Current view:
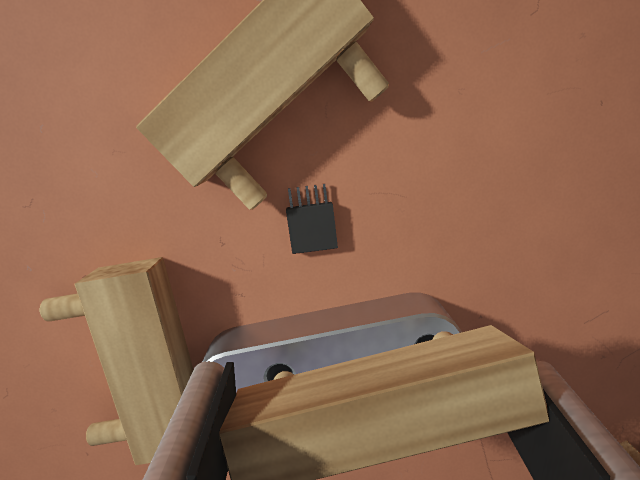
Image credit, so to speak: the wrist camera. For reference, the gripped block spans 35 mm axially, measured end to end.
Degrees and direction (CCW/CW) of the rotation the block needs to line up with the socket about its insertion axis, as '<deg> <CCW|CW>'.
3 CW
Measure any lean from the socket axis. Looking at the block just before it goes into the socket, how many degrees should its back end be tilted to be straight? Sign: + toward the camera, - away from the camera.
-12°
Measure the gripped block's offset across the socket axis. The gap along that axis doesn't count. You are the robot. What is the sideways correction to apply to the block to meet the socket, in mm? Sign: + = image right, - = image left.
-2.7 mm
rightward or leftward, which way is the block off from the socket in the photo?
rightward
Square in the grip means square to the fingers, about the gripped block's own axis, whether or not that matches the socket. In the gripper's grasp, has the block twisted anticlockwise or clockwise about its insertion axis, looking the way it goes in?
Anticlockwise
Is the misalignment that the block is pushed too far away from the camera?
No
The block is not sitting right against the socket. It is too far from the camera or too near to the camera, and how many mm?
Too near to the camera, by 3.6 mm.
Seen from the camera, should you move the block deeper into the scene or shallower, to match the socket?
Deeper
